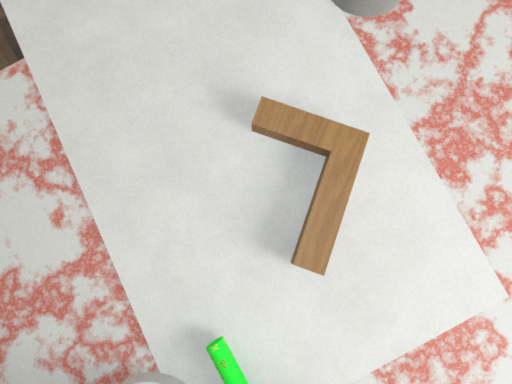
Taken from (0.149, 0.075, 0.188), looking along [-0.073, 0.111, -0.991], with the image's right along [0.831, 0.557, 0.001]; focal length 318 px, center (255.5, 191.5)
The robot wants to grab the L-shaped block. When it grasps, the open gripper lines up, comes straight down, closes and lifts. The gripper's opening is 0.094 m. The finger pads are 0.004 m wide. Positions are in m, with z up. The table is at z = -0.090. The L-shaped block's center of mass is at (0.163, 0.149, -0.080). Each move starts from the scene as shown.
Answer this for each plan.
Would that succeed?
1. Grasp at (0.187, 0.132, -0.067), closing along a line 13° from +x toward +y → No.
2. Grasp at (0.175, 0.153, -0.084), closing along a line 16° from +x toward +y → Yes.
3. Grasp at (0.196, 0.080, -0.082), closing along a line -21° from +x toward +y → No.
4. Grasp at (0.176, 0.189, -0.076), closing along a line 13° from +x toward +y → No.
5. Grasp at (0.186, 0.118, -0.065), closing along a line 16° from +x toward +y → No.
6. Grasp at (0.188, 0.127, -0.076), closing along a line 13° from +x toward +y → Yes.
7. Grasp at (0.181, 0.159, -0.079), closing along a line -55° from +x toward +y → No.
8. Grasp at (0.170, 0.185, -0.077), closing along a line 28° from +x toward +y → No.
